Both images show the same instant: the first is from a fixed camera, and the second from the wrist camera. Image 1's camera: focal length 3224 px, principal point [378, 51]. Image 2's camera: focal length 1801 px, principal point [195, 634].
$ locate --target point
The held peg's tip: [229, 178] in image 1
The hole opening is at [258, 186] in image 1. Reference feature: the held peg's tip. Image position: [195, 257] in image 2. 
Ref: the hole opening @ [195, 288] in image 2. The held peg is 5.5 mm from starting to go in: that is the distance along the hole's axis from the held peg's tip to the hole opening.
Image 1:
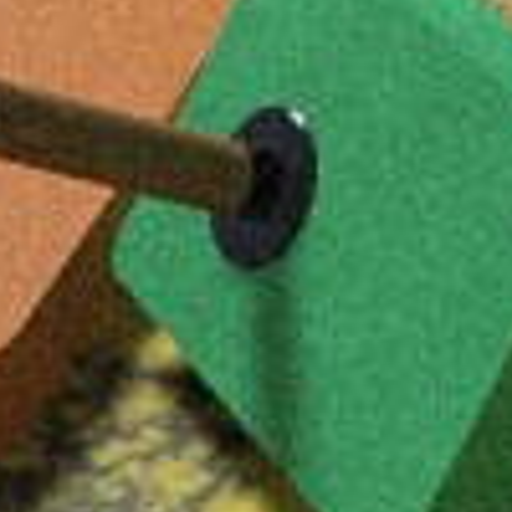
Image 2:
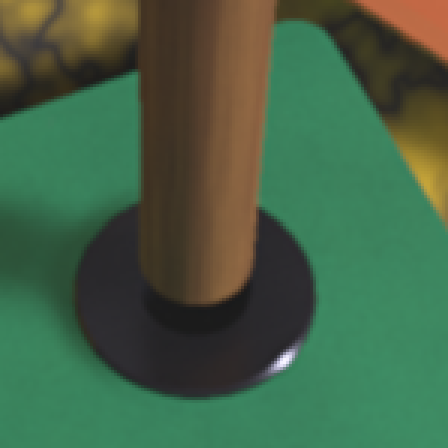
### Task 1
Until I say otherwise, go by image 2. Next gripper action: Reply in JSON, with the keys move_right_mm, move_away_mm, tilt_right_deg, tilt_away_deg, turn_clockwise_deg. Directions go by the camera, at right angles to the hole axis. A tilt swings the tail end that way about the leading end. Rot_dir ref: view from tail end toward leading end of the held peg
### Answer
{"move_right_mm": 0.1, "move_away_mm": 0.0, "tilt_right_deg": 0, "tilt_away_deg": -1, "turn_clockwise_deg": 0}
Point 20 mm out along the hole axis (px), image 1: [152, 157]
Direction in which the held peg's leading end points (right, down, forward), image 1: [0.77, 0.23, 0.60]
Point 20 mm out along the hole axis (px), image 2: [200, 166]
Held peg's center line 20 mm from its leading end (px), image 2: [201, 126]
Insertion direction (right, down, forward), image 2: [-0.02, 0.40, 0.92]
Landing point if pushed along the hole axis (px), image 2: [194, 288]
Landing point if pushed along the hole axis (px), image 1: [258, 186]
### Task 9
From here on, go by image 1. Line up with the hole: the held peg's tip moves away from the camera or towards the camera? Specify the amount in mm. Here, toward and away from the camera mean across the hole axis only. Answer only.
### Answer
0 mm
